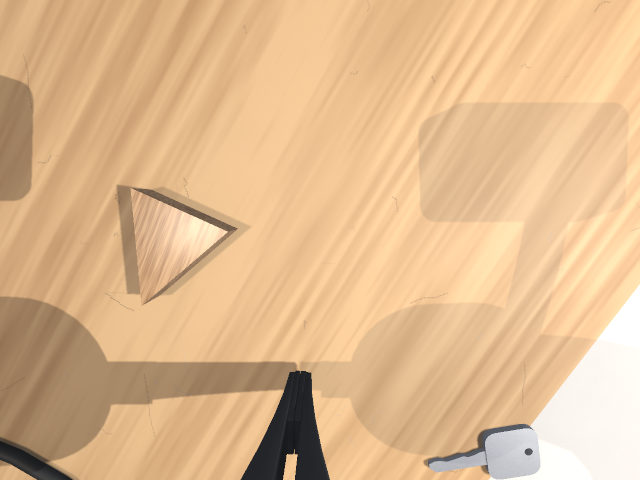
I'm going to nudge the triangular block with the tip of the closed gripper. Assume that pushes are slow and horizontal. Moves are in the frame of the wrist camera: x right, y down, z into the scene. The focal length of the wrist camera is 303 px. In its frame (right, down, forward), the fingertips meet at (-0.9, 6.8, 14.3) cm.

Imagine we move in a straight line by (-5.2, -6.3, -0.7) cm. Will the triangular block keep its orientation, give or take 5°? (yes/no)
yes
